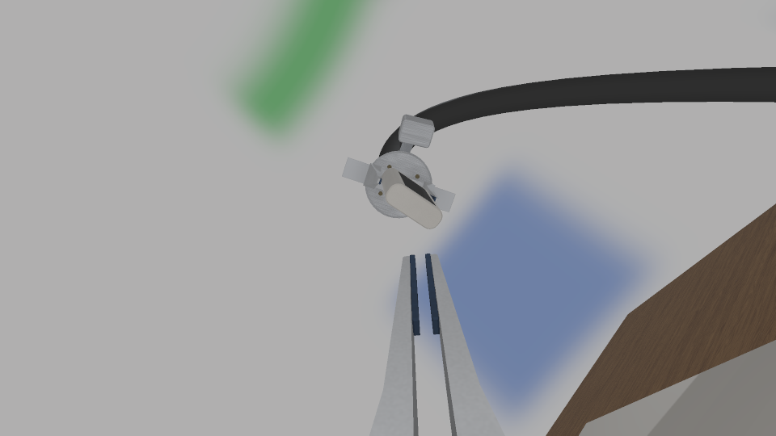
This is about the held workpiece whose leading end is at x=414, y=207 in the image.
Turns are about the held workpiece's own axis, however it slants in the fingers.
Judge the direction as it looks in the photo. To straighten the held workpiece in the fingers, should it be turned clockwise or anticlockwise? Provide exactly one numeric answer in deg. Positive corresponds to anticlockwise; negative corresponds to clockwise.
16
